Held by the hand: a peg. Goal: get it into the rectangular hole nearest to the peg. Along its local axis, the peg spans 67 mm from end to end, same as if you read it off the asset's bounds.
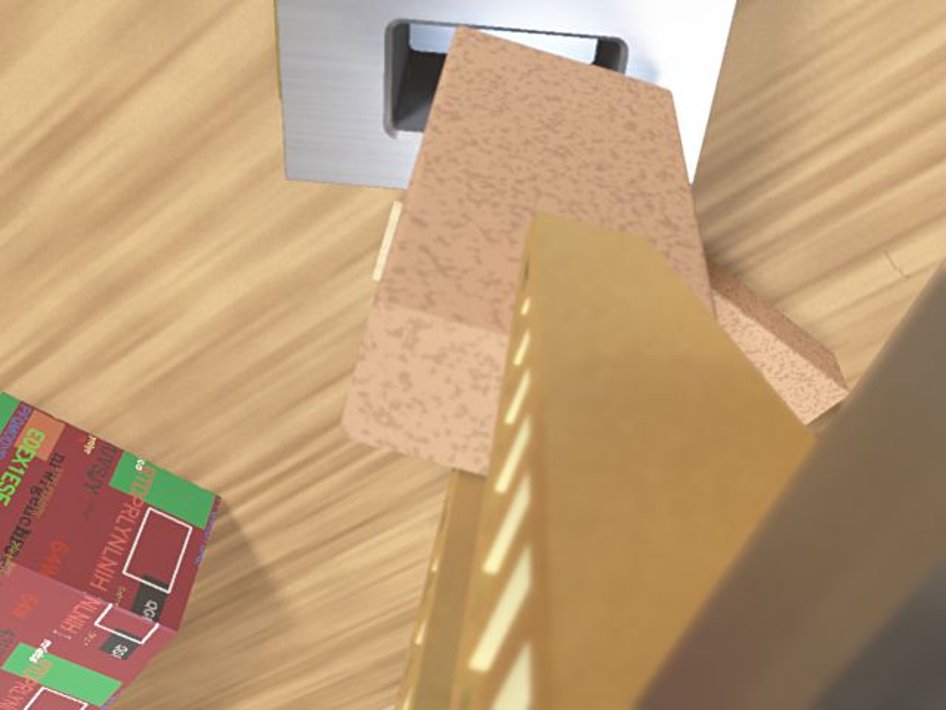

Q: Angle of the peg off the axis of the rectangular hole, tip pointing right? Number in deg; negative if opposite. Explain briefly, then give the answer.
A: Tip at [549, 109]
20 mm back along its center line: [545, 174]
If it were straight, that would be at [552, 178]
The difference has a component of 7.3 px left
At about 8.02 px/mm, that's 7.3 / 8.02 = 0.9 mm
Its back end leans asin(0.9 / 20) = 3° that way, so its tip points right
=> +3
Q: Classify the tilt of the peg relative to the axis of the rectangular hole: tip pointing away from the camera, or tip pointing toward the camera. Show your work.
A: If it were straight, the peg would be seen about 25° from end-on
It's seen about 23° from end-on
Its back end leans 25 - 23 = 2° toward the camera, so its tip points away from the camera
=> away
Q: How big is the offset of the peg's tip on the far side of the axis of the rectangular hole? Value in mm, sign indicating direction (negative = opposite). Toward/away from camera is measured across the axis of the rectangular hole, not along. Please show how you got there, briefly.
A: Tip at [549, 109], rectangular hole at [502, 90]
Gap along the axis ≈ 2.9 mm
Pushed straight in, it lands at [549, 101]
Its miss has a component of 11.5 px away from the camera
Scale that way ≈ 6.59 px/mm
Offset = 11.5 / 6.59 = 1.7 mm
=> +1.7
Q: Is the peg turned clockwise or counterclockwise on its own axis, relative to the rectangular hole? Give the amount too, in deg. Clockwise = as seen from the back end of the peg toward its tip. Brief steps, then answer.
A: Across its tip, its midline runs from [442, 77] to [654, 141]
Matched to the rectangular hole, that would run from [438, 97] to [660, 121]
So it's rolled about 11° clockwise
=> clockwise, 11 degrees
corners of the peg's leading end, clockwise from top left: [456, 23], [676, 90], [634, 188], [428, 127]
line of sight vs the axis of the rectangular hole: 24 degrees
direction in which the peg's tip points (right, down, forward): [0.09, -0.60, 0.80]
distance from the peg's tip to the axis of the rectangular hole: 6.9 mm
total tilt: 3 degrees
